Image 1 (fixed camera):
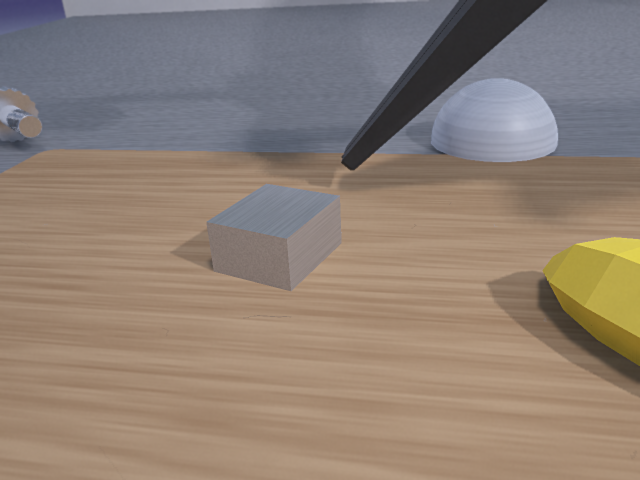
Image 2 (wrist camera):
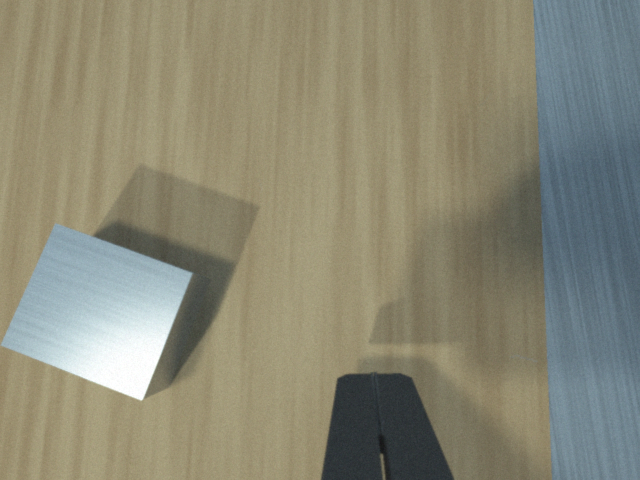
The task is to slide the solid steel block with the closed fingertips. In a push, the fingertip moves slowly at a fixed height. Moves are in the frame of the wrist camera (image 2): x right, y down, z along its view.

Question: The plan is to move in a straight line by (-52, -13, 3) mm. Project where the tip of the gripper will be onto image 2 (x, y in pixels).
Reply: (144, 319)

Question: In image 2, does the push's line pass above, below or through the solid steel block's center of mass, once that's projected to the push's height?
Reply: Through it

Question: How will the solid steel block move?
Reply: It slides along with almost no turn.
